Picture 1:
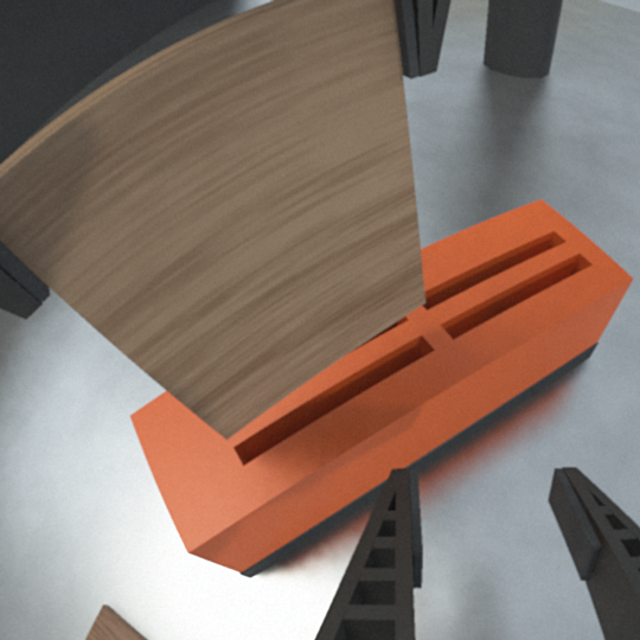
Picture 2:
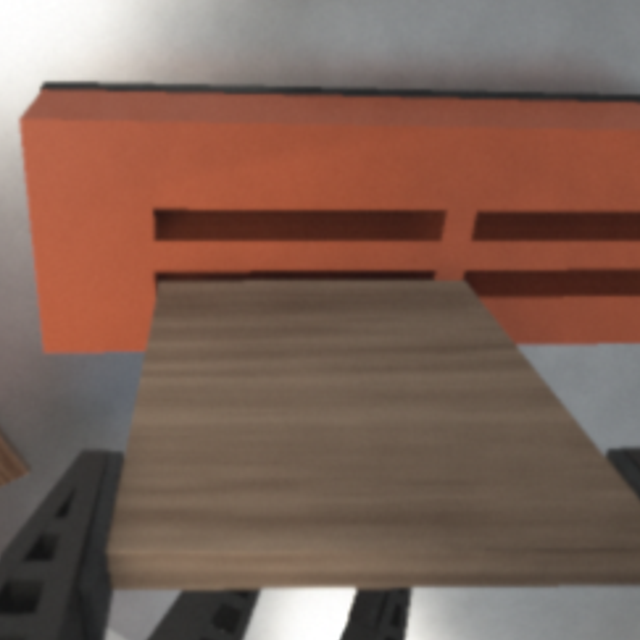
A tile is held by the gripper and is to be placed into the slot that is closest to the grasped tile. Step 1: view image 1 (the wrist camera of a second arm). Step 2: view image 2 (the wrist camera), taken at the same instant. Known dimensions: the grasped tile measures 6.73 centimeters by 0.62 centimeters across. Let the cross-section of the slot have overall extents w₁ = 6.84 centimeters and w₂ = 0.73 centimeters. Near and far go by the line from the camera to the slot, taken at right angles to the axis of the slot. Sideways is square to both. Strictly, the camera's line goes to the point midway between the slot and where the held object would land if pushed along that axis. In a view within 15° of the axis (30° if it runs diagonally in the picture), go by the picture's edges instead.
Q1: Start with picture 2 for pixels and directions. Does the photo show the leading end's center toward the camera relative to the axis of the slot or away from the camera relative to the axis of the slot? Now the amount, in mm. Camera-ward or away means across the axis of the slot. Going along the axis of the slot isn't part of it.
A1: toward, 3.1 mm
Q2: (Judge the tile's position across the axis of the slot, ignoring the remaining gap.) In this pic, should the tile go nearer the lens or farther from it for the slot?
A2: Farther
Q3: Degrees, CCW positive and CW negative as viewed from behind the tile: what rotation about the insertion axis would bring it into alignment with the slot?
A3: -1.8°
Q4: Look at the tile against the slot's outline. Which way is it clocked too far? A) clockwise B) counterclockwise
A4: B
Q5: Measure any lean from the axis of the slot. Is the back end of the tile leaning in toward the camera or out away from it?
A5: toward
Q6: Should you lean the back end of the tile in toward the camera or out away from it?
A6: away
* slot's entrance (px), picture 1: (335, 396)
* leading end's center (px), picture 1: (321, 360)
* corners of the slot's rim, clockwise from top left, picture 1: (233, 447), (421, 334), (435, 350), (243, 466)
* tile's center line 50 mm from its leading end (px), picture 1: (258, 233)
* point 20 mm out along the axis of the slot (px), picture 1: (324, 360)
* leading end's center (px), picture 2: (311, 294)
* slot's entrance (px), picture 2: (297, 285)
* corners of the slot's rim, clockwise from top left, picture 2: (154, 271), (436, 270), (431, 298), (155, 300)
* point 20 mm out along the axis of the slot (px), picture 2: (313, 317)
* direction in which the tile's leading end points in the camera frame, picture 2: [-0.01, -0.52, 0.85]
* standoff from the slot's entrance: 15.1 mm
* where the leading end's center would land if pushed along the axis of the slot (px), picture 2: (298, 270)
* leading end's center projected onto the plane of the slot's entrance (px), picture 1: (329, 387)
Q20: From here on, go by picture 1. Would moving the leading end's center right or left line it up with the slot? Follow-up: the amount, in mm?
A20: right, 0.8 mm
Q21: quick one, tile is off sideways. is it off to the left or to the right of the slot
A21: to the left
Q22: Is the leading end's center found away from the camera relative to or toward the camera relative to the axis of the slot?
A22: away
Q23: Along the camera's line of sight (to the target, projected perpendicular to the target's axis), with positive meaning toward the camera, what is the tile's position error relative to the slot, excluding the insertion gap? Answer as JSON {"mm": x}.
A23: {"mm": -3.5}
